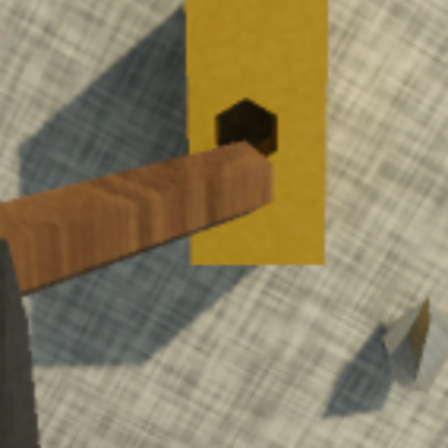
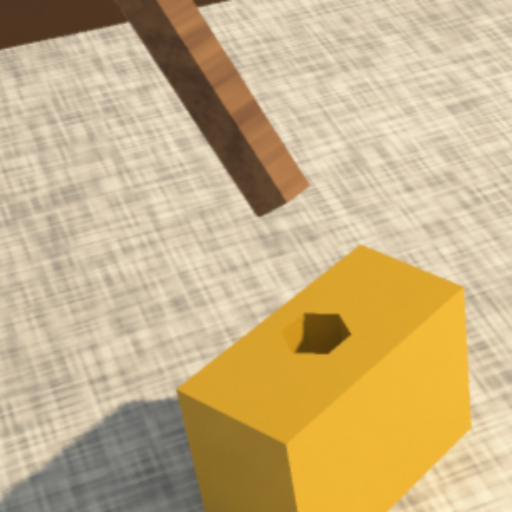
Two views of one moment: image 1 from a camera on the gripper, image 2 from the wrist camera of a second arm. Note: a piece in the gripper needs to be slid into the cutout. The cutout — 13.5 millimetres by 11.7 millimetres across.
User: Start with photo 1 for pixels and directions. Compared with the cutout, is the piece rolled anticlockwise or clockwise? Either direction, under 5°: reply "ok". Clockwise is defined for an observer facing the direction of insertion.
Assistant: ok
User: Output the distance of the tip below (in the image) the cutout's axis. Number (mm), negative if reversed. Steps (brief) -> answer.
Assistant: Tip at [244, 178], cutout at [246, 133]
Gap along the axis ≈ 32.0 mm
Pushed straight in, it lands at [245, 150]
Its miss has a component of 16.4 px toward the bottom of the picture
Scale that way ≈ 5.32 px/mm
Offset = 16.4 / 5.32 = 3.1 mm
=> 3.1
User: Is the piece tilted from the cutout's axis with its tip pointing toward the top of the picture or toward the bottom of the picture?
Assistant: Up
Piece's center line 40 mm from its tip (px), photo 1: [60, 236]
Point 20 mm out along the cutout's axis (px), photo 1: [246, 148]
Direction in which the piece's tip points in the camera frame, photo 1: [0.56, -0.25, 0.79]
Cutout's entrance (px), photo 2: [315, 333]
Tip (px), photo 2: [282, 200]
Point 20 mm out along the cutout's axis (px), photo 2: [303, 247]
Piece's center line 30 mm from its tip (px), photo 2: [183, 46]
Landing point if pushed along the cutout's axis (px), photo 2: [304, 341]
